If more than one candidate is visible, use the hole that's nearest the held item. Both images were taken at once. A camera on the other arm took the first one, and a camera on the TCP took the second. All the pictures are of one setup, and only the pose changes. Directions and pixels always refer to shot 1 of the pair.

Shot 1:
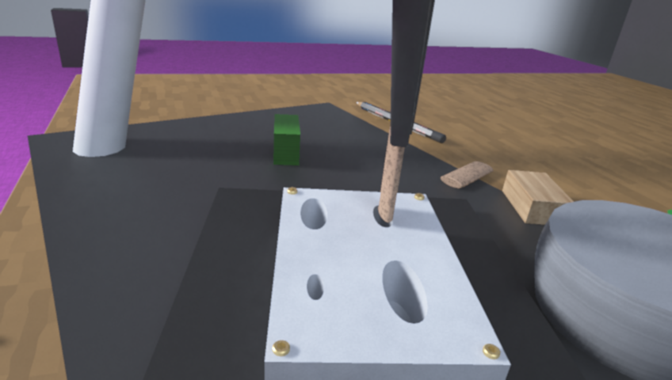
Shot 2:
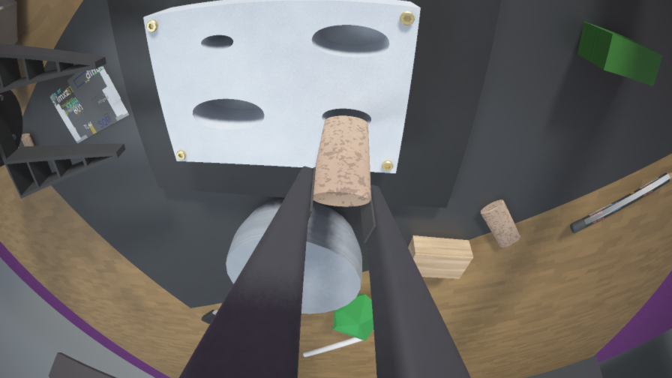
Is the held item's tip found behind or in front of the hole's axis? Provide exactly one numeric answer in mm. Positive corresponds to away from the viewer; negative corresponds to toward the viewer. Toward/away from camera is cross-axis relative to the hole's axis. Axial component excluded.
+0.3
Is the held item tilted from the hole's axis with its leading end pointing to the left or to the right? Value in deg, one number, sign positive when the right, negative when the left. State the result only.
0
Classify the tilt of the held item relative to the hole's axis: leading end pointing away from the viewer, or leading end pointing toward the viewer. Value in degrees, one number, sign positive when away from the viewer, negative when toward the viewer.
0
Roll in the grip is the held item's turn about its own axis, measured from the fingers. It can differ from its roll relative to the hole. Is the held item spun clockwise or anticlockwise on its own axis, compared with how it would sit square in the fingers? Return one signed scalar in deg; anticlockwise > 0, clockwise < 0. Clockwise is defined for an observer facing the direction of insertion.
+17
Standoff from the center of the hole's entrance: 1.9 mm

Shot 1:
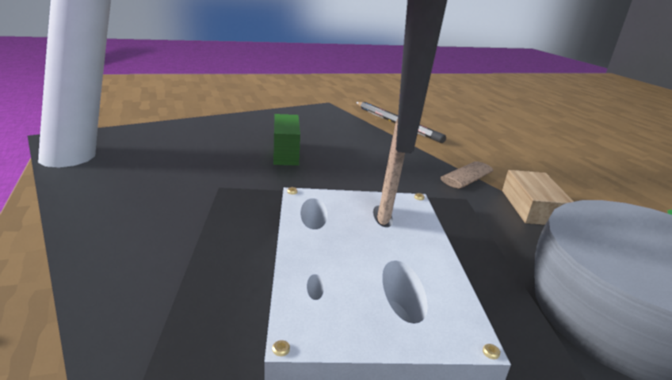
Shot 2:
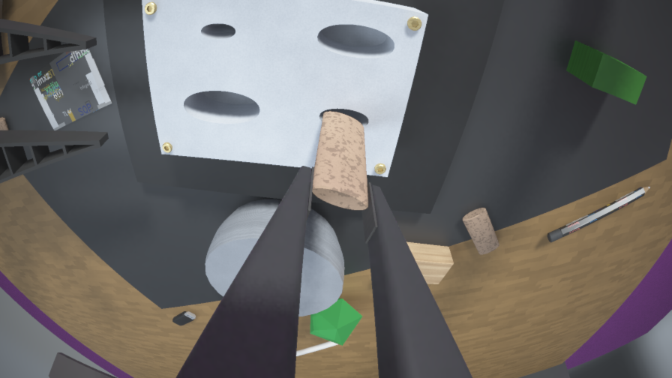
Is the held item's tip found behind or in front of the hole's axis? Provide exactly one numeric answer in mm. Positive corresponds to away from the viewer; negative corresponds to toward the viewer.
+0.3
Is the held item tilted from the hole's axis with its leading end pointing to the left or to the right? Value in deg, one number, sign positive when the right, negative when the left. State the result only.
-2
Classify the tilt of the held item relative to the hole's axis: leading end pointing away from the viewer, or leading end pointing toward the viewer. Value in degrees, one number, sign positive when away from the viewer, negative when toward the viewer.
+1
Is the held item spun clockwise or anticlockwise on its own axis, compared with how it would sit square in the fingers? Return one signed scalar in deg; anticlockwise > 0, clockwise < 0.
-4
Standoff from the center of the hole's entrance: 0.4 mm

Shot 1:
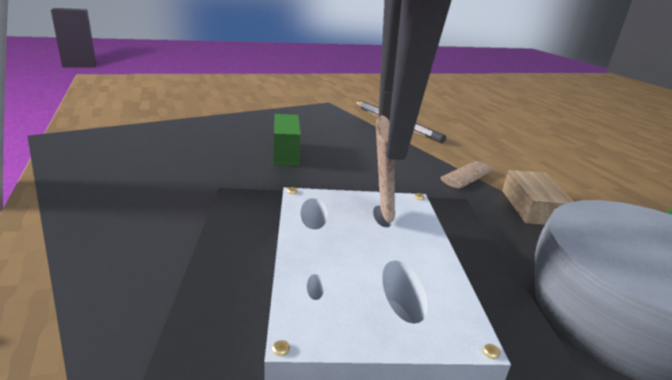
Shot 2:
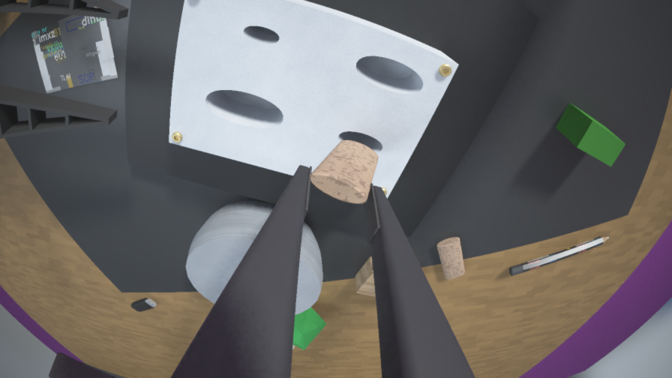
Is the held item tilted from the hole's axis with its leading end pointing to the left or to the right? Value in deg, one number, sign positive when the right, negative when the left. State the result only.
+8
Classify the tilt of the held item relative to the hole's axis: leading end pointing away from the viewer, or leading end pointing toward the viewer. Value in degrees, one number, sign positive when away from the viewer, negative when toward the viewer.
+19
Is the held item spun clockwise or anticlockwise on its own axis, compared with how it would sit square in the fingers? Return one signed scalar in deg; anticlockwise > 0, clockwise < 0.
-2
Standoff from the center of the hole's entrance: 5.0 mm
